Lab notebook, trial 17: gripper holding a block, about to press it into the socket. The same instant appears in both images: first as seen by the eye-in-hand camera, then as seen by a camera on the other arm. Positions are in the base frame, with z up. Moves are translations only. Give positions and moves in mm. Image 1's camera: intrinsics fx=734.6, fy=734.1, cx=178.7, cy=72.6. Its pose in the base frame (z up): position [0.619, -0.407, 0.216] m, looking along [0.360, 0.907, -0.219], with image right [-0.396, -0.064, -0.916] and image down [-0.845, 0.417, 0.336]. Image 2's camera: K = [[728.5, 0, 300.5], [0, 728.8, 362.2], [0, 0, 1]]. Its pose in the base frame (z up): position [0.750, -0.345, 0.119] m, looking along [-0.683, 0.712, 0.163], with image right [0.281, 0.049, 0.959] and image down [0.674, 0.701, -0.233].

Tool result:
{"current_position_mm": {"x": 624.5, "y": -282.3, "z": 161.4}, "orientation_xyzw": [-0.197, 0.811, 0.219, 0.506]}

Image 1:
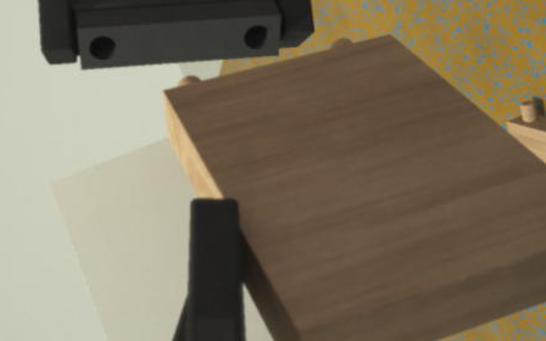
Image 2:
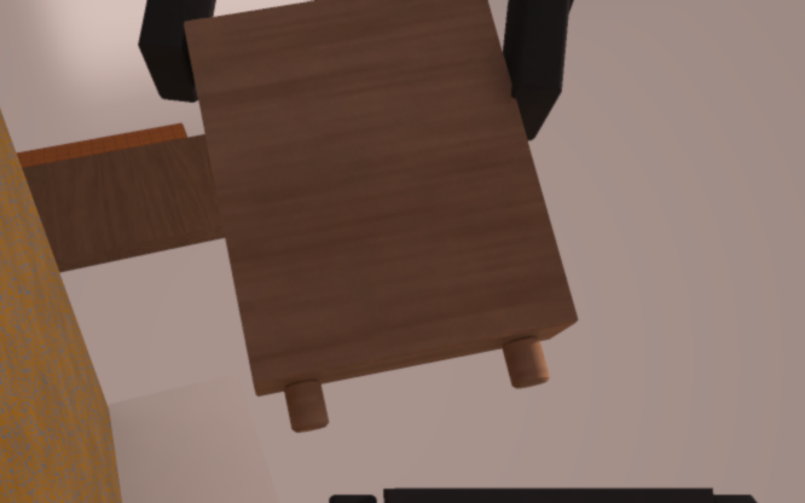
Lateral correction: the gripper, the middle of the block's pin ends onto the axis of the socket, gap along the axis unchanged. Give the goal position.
{"x": 630.5, "y": -282.4, "z": 179.3}
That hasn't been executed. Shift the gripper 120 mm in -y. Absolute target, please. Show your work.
Now at {"x": 624.5, "y": -282.3, "z": 161.4}
Move by {"x": 0.0, "y": -120.0, "z": 0.0}
x: 624.5 + 0.0 = 624.5
y: -282.3 - 120.0 = -402.3
z: 161.4 + 0.0 = 161.4
Final answer: {"x": 624.5, "y": -402.3, "z": 161.4}
